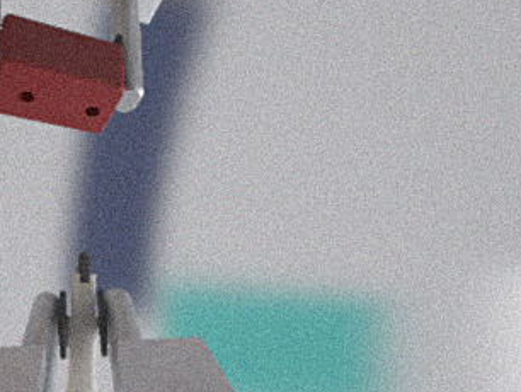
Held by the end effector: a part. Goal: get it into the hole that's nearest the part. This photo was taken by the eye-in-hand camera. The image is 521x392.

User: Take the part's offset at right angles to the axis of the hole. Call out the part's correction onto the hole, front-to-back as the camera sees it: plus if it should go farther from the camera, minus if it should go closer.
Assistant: +1 mm
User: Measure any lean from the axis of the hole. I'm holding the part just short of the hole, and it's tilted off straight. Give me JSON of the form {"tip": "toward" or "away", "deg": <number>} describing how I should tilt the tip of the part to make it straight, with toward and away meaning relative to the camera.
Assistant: {"tip": "away", "deg": 5.5}
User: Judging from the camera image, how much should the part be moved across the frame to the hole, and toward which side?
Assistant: 4 mm toward the right
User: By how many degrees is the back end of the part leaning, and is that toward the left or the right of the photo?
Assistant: 2.0°, toward the left.
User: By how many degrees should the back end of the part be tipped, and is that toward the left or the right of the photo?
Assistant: 2.0°, toward the right.
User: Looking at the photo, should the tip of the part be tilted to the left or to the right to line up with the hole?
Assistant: To the left.
